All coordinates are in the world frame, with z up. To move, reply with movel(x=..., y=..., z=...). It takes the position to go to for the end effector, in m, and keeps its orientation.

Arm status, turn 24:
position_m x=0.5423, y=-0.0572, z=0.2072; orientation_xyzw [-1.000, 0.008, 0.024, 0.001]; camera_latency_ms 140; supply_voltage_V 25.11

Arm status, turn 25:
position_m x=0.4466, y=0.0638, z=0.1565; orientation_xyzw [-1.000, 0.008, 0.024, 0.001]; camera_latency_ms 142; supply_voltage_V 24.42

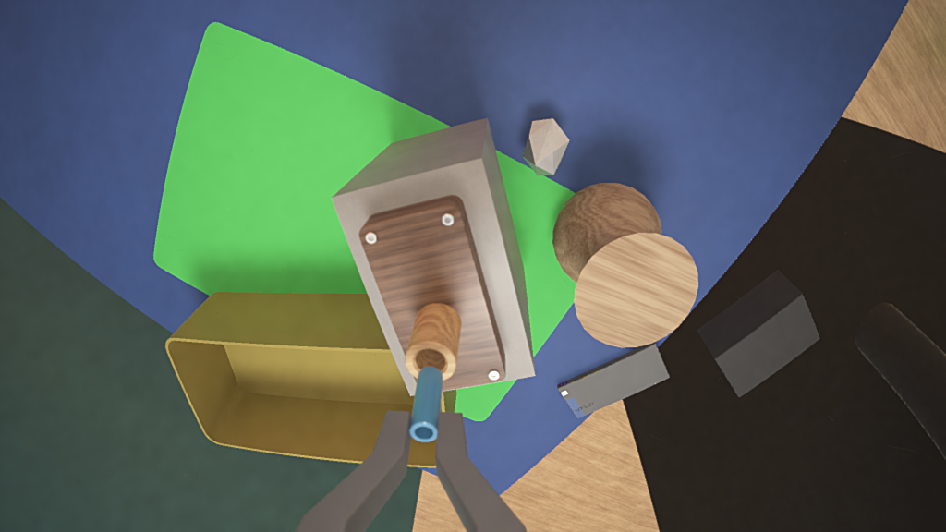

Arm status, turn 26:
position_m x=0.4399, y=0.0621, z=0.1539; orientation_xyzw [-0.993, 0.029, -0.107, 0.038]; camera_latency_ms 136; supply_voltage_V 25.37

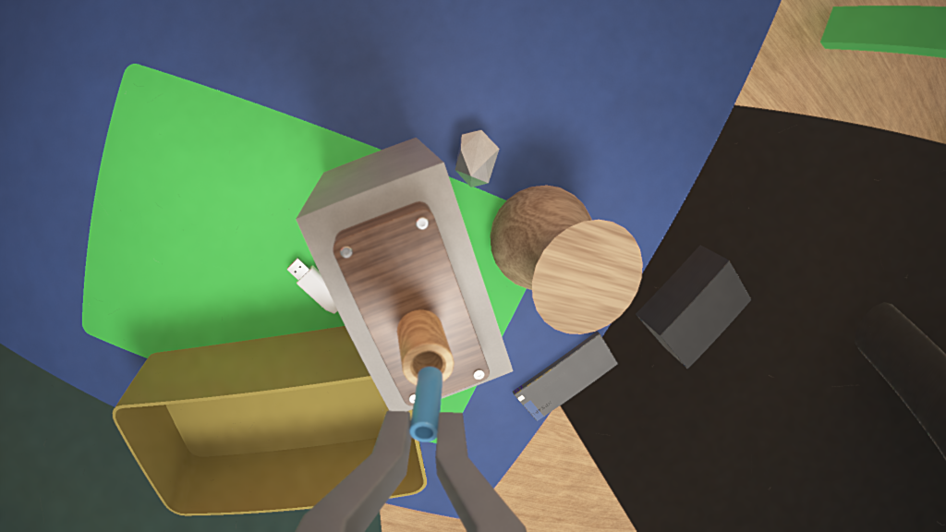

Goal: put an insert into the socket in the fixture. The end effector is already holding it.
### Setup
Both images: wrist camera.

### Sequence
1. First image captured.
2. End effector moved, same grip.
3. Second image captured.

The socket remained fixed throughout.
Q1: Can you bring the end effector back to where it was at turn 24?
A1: movel(x=0.5423, y=-0.0572, z=0.2072)

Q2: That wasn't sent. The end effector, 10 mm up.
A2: movel(x=0.4399, y=0.0621, z=0.1639)
